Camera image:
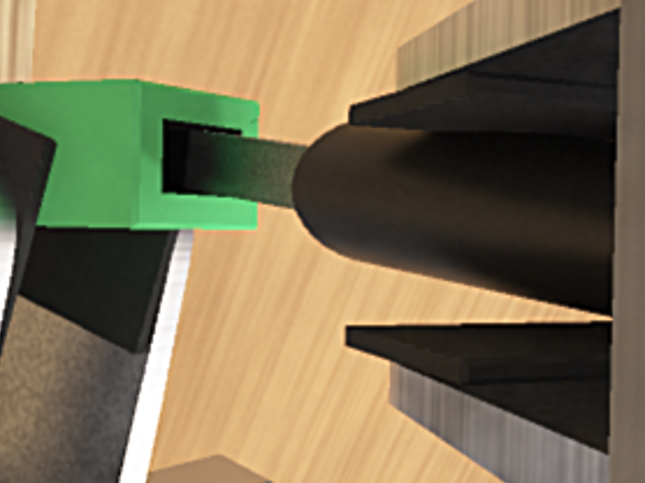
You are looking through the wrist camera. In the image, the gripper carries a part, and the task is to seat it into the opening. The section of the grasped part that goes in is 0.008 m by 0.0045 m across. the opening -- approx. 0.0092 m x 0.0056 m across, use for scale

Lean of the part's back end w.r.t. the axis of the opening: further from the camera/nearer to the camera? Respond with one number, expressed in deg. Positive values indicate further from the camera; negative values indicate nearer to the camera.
-13

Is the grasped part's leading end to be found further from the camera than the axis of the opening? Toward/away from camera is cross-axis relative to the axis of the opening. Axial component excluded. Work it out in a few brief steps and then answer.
Leading end at (227, 162), opening at (203, 160)
Gap along the axis ≈ 1.2 mm
Pushed straight in, it lands at (215, 162)
Its miss has a component of 11.4 px further from the camera
Scale that way ≈ 8.52 px/mm
Offset = 11.4 / 8.52 = 1.3 mm
Answer: yes

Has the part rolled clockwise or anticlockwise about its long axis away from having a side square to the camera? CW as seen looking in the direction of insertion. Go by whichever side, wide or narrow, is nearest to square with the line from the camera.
anticlockwise

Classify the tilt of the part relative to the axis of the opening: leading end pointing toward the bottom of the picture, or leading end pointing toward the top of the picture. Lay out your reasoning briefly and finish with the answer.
Leading end at (227, 162)
30 mm back along its center line: (528, 213)
If it were straight, that would be at (580, 163)
The difference has a component of 48.7 px toward the bottom of the picture
At about 15.03 px/mm, that's 48.7 / 15.03 = 3.2 mm
Its back end leans asin(3.2 / 30) = 6° that way, so its leading end points toward the top of the picture
Answer: up
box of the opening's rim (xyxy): [161, 118, 241, 198]
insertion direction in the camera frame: [-0.93, -0.03, 0.37]
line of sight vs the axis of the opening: 50°
